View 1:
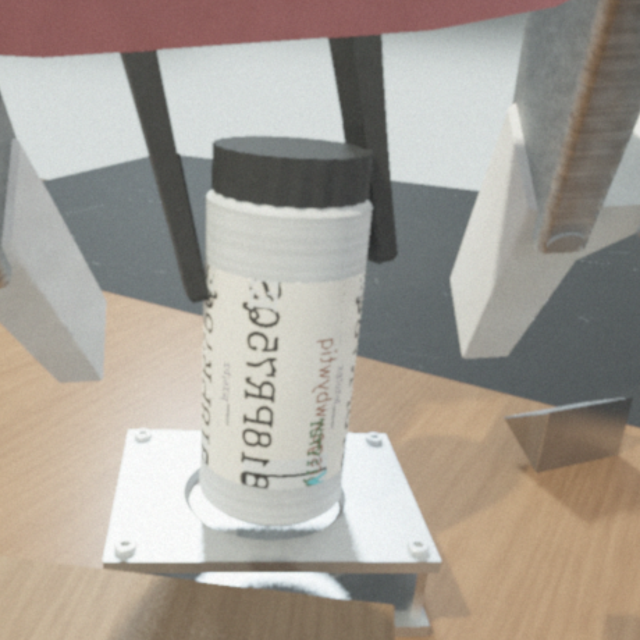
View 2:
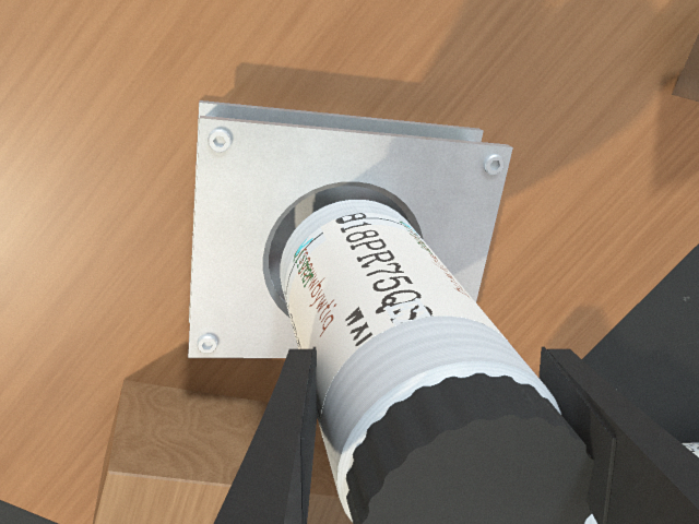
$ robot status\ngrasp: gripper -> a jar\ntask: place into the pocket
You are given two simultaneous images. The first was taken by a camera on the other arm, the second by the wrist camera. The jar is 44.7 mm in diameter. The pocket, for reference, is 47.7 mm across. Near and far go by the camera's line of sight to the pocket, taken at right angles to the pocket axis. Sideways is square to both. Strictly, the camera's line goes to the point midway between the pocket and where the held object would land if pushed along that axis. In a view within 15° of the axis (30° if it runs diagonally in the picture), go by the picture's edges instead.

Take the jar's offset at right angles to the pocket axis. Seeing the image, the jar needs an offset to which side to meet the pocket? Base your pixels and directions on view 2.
The left
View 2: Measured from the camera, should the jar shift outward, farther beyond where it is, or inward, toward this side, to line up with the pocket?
Inward
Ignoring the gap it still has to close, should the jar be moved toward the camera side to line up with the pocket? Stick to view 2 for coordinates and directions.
Yes
